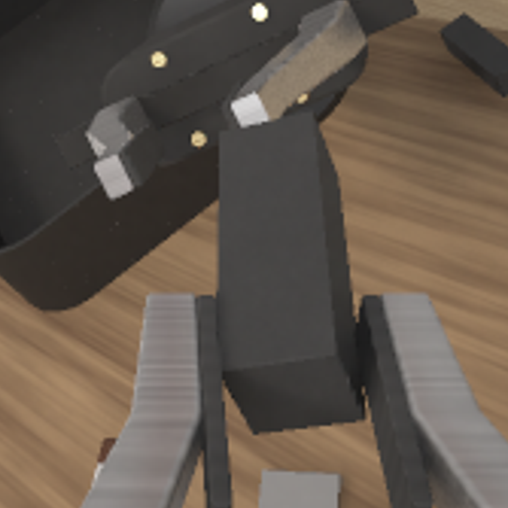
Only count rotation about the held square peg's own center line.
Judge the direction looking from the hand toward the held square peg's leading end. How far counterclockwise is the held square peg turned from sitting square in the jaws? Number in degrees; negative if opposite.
21.3
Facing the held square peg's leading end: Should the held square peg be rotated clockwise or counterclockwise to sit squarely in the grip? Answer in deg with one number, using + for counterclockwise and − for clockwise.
21.3
